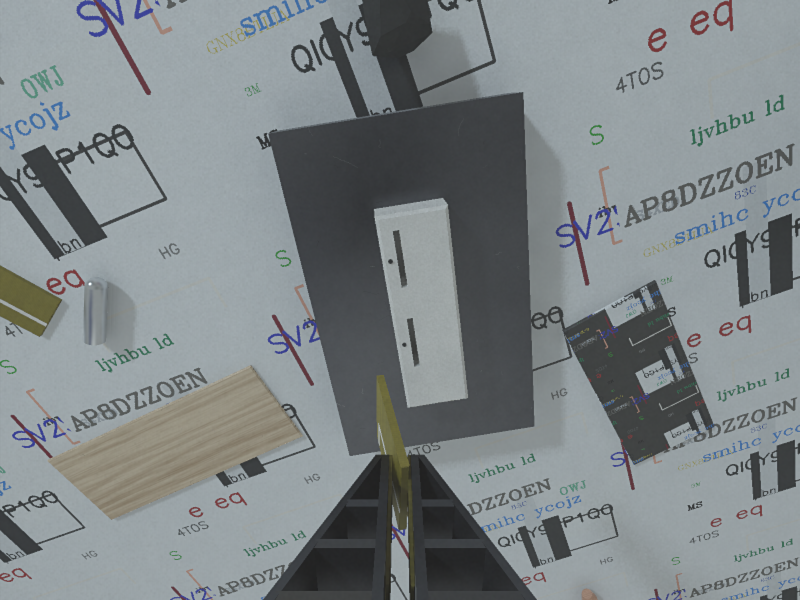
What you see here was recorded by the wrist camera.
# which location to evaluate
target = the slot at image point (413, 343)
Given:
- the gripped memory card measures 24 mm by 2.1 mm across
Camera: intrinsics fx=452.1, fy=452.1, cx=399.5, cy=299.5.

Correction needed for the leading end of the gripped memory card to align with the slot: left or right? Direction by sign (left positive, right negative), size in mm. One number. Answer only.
-14.4
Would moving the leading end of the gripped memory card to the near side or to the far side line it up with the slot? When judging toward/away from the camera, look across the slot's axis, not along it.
far side
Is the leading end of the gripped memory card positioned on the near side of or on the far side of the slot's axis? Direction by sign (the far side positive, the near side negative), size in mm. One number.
-16.1
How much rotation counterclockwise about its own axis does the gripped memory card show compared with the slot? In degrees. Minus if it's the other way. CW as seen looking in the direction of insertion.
-8.6
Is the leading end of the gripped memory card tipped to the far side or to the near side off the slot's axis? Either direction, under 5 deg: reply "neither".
near side
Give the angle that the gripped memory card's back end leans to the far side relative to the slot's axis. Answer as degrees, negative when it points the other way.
8.4
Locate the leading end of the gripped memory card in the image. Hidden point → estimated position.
(379, 405)
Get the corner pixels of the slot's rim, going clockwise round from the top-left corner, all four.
(406, 318), (412, 317), (420, 366), (414, 366)
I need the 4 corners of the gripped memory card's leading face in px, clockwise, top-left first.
(376, 375), (383, 374), (383, 433), (376, 434)
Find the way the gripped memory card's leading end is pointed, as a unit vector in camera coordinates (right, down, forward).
[-0.22, -0.51, 0.83]
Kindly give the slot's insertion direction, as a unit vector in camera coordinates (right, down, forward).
[-0.06, -0.40, 0.91]
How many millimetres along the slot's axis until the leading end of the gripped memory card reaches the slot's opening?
63.6 mm
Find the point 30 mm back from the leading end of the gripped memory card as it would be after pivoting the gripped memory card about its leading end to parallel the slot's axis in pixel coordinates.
(382, 483)
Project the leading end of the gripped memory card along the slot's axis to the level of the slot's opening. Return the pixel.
(376, 313)
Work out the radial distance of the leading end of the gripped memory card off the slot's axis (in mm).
21.6 mm
